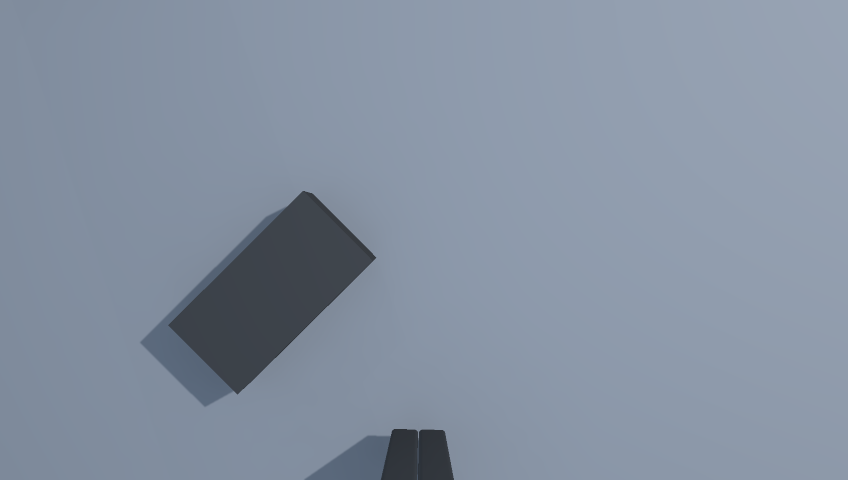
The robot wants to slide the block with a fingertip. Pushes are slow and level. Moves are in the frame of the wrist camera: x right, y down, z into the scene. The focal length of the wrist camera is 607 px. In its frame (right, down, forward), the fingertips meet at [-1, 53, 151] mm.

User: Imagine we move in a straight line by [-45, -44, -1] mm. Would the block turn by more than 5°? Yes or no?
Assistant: Yes
